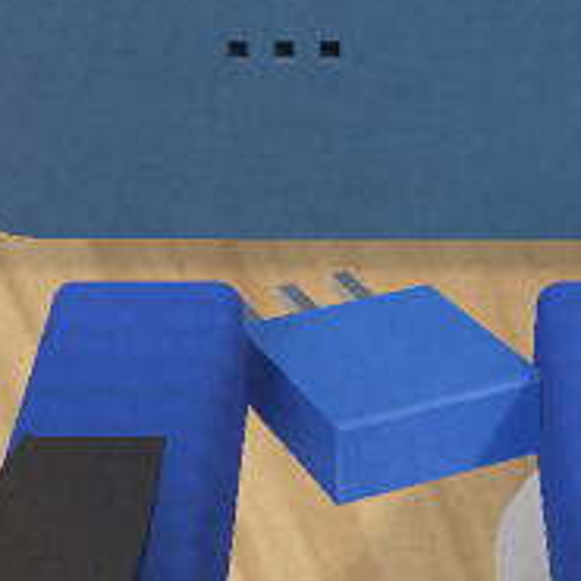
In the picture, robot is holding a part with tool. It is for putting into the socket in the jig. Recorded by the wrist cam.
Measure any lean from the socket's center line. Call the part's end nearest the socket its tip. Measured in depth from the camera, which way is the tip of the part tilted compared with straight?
Away from the camera
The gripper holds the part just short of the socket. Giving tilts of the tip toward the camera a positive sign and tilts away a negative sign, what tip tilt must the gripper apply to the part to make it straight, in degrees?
+13°
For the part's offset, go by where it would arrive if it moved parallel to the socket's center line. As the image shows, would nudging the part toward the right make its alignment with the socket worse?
Yes
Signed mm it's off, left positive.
-1.9 mm
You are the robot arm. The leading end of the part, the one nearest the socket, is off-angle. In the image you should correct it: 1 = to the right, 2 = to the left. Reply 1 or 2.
1
